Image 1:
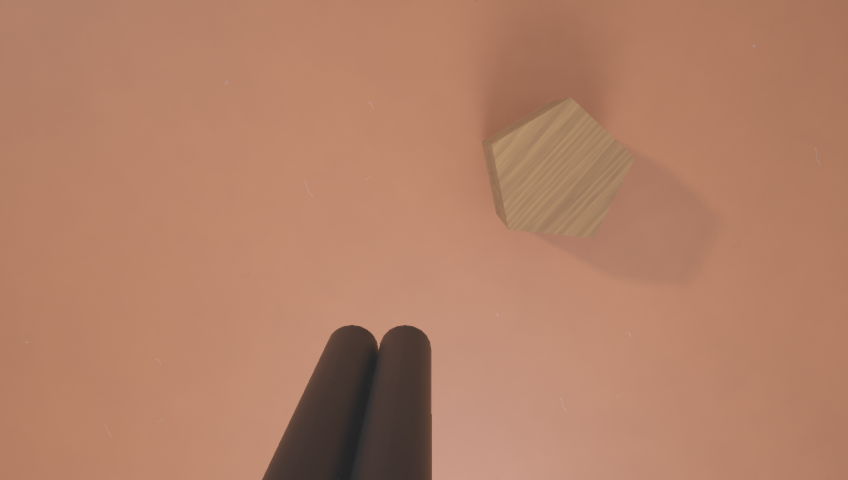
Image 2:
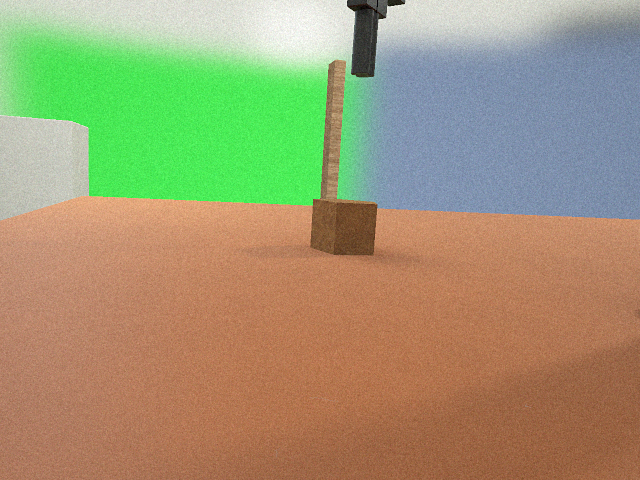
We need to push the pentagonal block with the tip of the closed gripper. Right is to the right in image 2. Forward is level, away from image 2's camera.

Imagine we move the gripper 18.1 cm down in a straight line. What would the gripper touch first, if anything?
The table
